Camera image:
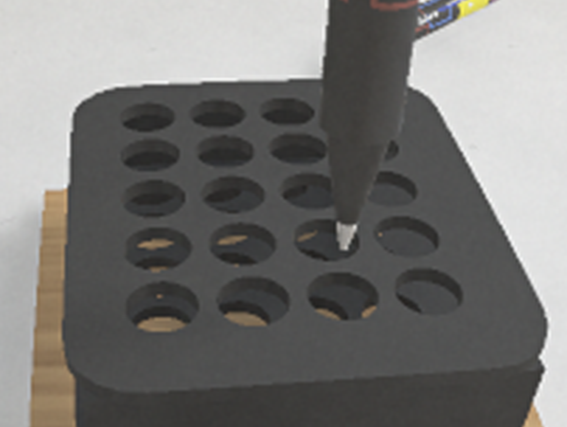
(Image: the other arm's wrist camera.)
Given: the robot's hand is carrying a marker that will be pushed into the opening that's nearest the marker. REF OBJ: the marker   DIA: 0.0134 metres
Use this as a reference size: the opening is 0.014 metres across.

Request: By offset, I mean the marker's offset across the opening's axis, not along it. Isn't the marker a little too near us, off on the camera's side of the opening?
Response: Yes
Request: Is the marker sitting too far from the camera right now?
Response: No
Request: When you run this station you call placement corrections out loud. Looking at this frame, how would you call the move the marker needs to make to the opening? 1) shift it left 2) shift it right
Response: 2
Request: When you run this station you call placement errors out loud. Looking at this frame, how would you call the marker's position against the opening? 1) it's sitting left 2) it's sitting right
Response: 1
